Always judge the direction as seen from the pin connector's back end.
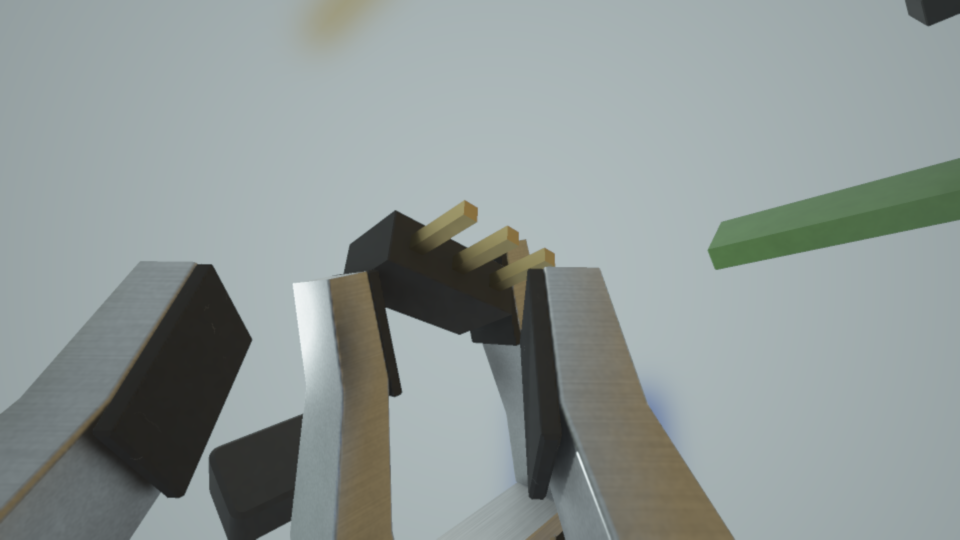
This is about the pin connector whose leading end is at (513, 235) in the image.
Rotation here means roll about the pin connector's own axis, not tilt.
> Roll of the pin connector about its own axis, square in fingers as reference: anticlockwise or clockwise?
Anticlockwise
